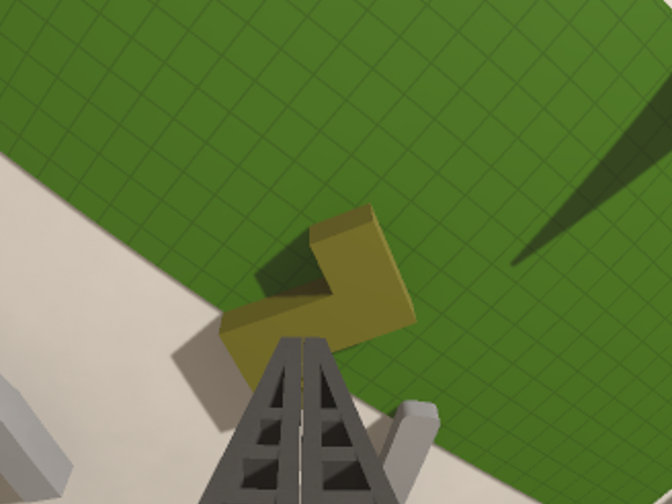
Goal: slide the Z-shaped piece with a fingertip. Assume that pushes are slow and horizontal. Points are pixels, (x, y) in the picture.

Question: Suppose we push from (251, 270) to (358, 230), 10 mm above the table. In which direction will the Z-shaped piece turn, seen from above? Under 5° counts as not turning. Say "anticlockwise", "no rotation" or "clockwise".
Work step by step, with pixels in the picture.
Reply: In the picture, it goes mostly right.
The center of mass is at (317, 318).
The push's line passes above the center of mass.
Pushing right, above the center of mass, turns it clockwise.
Answer: clockwise
